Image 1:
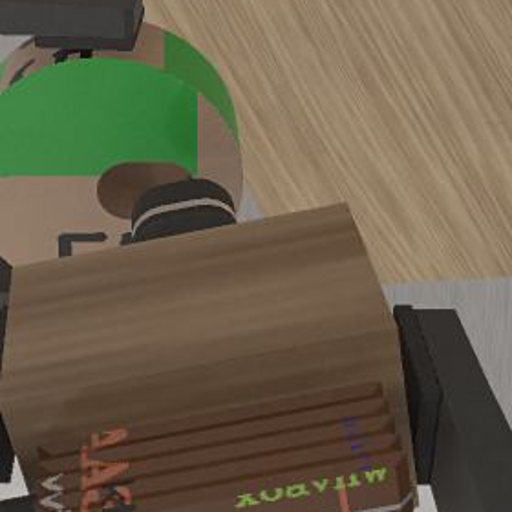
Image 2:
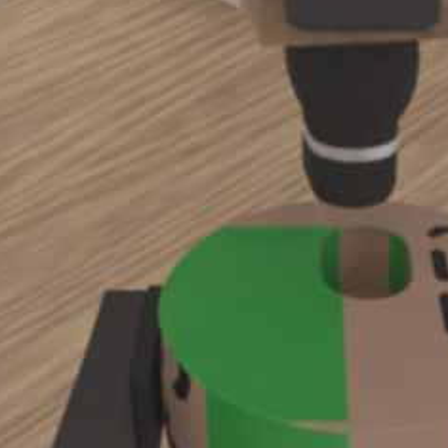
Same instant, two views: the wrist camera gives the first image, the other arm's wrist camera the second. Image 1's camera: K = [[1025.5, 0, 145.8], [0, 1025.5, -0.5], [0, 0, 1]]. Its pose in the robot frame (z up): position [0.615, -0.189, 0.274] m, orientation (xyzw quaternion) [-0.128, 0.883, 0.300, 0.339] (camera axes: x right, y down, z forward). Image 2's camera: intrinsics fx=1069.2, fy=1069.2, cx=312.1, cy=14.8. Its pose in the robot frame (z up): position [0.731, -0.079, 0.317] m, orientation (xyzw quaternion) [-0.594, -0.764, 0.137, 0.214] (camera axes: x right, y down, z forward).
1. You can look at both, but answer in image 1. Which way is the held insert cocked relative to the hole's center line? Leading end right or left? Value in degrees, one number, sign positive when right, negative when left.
-4

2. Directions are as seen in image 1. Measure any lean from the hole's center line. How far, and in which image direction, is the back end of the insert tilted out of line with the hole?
4° to the right

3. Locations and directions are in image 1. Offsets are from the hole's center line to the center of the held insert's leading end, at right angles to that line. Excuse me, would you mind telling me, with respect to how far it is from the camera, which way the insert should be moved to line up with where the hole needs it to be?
Farther from the camera

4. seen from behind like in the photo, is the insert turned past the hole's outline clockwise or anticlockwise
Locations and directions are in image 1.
anticlockwise

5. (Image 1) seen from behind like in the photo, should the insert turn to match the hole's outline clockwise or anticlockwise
clockwise

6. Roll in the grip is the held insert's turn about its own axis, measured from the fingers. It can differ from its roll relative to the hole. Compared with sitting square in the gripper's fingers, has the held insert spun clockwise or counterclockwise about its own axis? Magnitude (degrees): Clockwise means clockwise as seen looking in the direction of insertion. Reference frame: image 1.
counterclockwise, 11°

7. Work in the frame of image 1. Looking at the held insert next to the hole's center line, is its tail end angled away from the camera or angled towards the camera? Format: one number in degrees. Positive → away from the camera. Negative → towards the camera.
0

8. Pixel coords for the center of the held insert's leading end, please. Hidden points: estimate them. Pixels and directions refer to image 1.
(181, 207)

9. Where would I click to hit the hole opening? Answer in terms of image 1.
(146, 191)

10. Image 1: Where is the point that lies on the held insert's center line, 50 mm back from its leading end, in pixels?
(218, 462)

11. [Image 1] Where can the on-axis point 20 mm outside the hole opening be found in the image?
(145, 267)

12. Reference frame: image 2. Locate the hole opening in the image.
(366, 260)

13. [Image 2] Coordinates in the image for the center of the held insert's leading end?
(347, 183)

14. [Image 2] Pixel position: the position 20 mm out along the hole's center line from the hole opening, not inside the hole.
(368, 114)

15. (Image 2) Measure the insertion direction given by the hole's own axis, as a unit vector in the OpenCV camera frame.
[0.00, 0.94, 0.33]

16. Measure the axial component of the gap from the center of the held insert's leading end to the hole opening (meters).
0.0078 m

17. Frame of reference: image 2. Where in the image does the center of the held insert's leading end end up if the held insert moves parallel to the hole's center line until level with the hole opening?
(347, 236)

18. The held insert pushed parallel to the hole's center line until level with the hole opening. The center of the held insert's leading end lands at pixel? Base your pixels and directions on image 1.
(180, 179)

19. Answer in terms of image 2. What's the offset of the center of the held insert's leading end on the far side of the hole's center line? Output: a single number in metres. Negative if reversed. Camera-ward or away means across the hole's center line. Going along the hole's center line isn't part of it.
0.0055

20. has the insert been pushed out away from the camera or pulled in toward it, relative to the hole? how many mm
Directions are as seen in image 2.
pushed out away from the camera, 5.5 mm

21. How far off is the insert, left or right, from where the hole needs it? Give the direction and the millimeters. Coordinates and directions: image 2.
2.4 mm left
